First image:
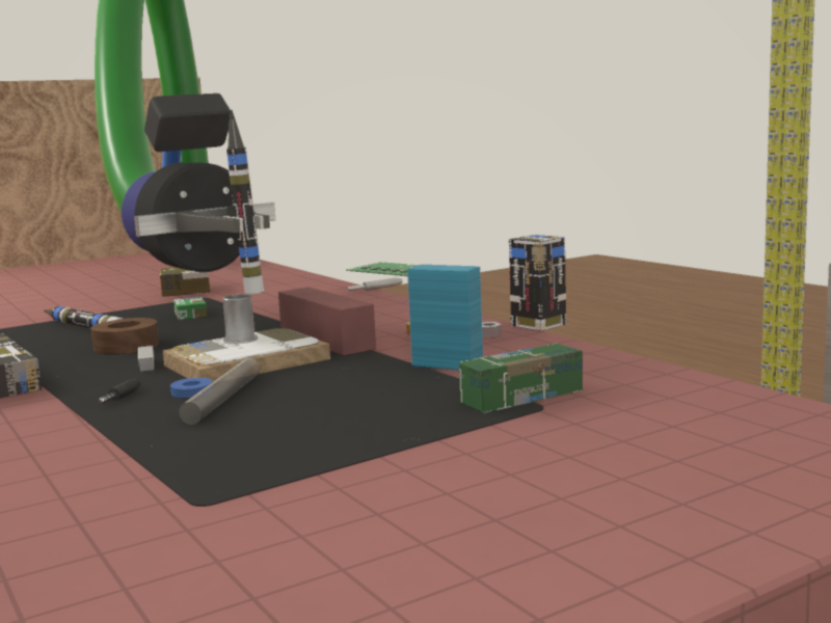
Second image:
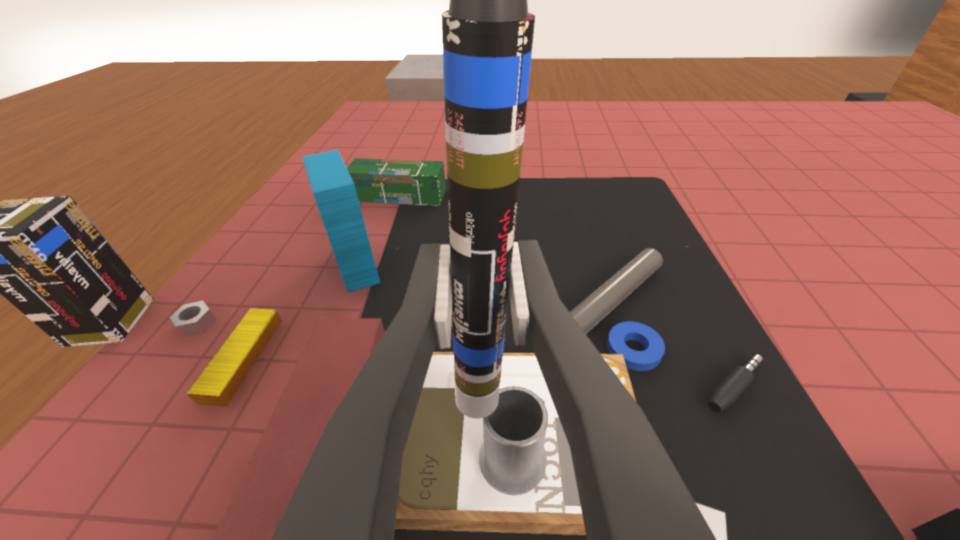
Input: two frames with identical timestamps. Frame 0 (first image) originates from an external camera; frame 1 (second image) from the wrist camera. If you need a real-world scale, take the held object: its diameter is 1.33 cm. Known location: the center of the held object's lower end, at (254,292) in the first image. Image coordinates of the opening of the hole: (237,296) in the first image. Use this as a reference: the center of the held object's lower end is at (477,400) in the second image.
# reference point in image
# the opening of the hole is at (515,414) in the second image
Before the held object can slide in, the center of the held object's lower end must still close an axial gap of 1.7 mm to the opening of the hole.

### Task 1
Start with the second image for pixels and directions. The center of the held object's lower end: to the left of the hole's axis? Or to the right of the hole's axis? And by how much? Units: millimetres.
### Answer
Left, 11.7 mm
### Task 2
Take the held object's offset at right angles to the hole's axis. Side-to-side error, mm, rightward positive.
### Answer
-11.7 mm
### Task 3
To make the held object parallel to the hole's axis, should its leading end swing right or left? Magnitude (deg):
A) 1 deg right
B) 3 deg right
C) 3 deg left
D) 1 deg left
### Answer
B
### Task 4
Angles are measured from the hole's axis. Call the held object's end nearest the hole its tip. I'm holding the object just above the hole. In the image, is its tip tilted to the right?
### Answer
No
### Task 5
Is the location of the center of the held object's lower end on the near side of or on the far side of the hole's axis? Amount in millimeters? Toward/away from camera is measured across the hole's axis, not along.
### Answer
Far side, 3.5 mm
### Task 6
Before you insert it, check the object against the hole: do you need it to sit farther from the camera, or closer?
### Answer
Closer
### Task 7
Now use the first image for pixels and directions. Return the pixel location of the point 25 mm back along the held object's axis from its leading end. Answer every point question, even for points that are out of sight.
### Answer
(250,257)
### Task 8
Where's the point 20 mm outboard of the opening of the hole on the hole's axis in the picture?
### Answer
(234,268)
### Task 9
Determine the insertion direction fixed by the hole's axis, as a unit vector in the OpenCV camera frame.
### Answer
[0.05, 0.98, 0.20]
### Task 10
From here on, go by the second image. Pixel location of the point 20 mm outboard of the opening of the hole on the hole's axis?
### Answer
(517,375)
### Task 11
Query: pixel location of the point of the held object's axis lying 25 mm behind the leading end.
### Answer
(478,349)
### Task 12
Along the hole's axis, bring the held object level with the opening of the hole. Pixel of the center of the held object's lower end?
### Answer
(477,403)
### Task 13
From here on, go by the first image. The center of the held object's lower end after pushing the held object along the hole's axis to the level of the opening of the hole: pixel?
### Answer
(254,295)
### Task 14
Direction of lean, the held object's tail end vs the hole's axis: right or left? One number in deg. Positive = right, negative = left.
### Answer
-2
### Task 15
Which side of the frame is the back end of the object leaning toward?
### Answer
Left
